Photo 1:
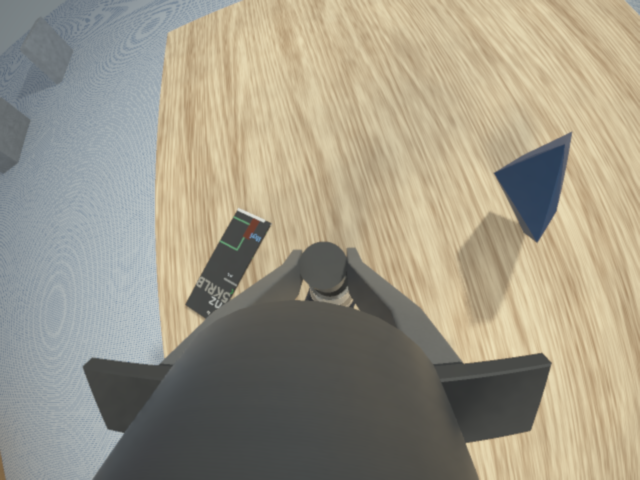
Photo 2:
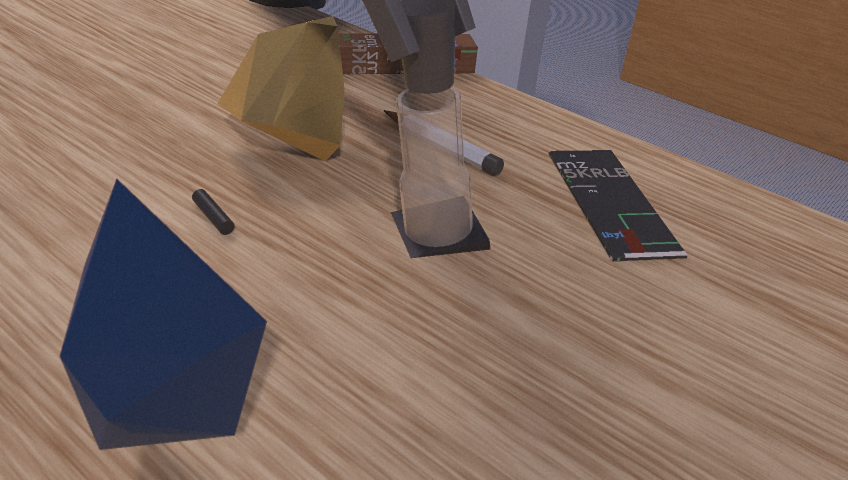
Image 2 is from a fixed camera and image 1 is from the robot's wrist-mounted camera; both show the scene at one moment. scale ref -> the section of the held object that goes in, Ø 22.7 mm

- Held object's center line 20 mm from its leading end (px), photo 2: [426, 37]
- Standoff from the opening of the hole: 6 mm

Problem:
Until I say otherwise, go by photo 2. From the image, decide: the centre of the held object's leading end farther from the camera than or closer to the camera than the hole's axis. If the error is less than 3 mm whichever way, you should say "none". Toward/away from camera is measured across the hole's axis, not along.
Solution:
none
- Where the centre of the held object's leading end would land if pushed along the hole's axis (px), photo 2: [431, 96]
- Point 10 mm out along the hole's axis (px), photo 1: [329, 274]
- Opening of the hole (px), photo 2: [428, 97]
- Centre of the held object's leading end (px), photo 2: [430, 83]
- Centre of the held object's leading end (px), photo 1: [327, 275]
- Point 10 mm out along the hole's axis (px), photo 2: [426, 76]
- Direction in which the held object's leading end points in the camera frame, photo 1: [0.09, 0.25, 0.96]
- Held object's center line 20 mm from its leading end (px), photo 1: [325, 269]
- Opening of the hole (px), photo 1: [330, 277]
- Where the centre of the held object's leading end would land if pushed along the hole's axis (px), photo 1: [328, 277]

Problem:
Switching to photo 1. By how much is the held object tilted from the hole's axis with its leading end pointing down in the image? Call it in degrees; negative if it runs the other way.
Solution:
-1
